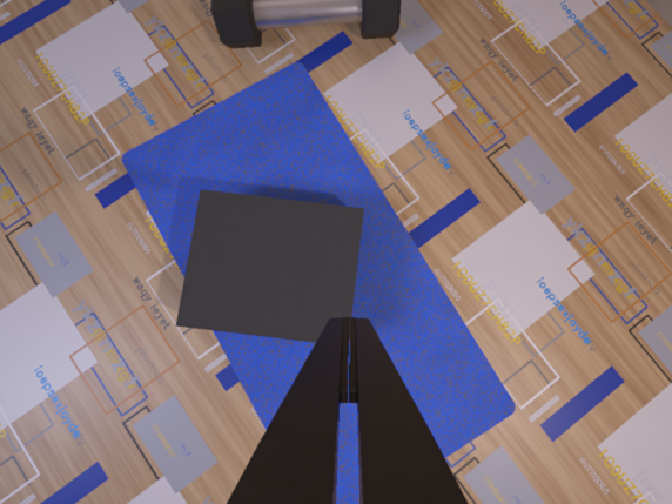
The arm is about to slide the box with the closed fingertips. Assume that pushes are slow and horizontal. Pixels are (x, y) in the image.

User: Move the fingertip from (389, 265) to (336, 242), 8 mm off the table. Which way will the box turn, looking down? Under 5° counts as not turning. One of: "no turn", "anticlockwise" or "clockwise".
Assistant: anticlockwise
